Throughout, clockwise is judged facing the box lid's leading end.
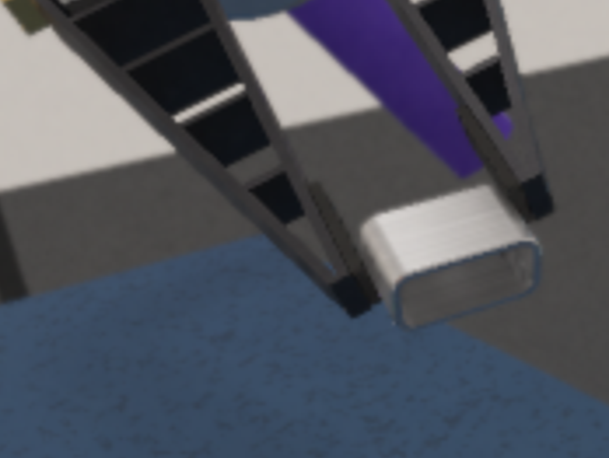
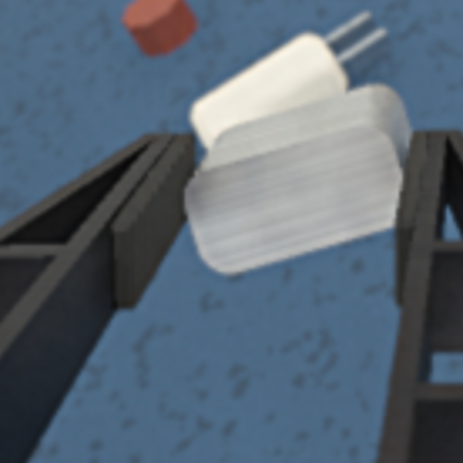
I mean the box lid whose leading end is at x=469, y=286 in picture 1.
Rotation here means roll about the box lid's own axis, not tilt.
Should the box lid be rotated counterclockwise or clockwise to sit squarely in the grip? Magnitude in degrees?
Counterclockwise, 16 degrees
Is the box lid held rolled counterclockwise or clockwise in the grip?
Clockwise
